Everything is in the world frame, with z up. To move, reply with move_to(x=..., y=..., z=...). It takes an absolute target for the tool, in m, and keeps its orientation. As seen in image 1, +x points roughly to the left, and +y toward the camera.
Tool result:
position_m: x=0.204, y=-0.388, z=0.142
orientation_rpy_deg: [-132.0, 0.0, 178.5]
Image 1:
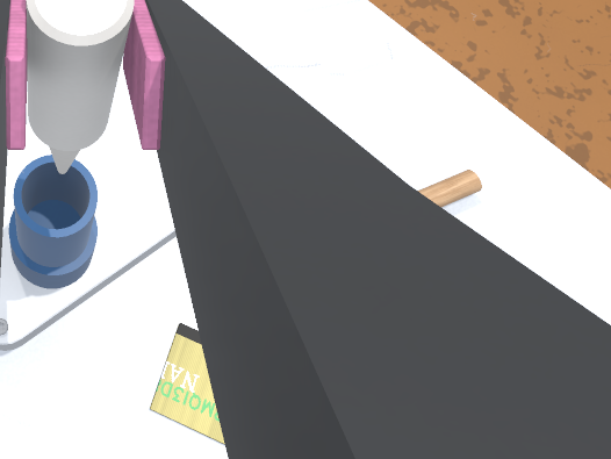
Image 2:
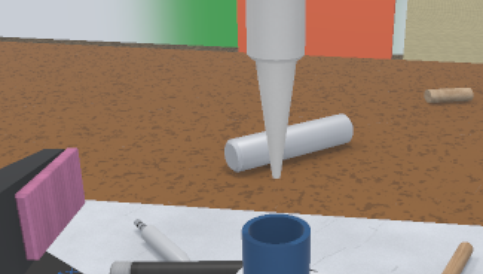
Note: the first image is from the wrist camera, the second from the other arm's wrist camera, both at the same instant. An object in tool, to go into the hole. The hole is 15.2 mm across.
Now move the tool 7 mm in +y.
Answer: move_to(x=0.204, y=-0.381, z=0.142)
